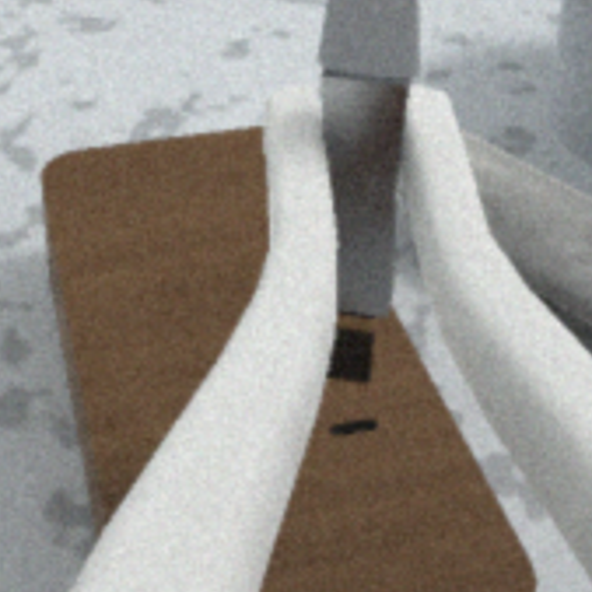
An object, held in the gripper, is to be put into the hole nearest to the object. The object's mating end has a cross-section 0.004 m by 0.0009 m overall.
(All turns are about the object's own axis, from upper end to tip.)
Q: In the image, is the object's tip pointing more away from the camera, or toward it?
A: Away
